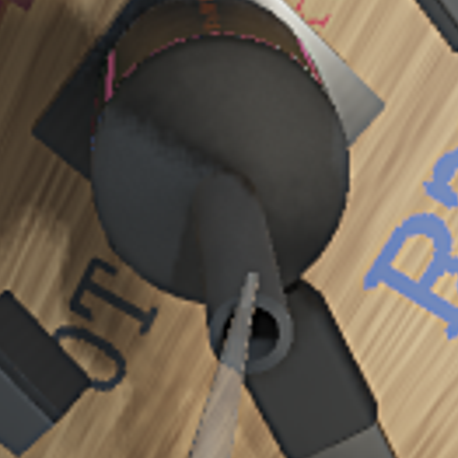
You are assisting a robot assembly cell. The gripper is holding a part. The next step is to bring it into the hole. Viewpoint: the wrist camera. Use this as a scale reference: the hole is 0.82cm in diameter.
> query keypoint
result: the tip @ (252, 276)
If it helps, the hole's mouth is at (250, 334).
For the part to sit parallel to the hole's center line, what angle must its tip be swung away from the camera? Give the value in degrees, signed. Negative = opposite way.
12
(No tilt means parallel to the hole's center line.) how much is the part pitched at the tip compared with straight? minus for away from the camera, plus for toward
+12°
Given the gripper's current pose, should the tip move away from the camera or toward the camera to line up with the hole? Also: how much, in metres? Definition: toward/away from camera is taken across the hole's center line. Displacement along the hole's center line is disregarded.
away, 0.0110 m
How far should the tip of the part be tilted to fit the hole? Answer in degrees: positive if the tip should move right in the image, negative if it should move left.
-15°
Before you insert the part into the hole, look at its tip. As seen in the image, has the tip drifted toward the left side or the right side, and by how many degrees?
The right side, 15 degrees
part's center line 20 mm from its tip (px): (228, 378)
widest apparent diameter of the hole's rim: 58 px
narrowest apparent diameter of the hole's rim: 54 px
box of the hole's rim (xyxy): [221, 306, 279, 361]
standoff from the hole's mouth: 0.0071 m
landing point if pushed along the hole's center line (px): (248, 256)
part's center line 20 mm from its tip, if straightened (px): (266, 342)
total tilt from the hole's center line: 20°
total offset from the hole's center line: 0.0111 m
